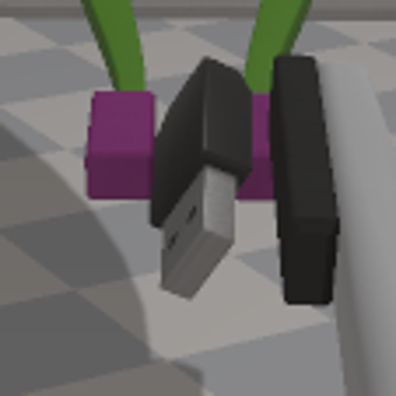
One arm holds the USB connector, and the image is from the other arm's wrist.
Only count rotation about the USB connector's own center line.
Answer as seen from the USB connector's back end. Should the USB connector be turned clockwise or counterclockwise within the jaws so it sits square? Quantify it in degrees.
clockwise, 27°
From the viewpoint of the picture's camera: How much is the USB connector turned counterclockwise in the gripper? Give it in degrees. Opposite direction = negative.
-27
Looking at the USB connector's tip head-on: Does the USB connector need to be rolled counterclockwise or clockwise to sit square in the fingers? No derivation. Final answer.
counterclockwise
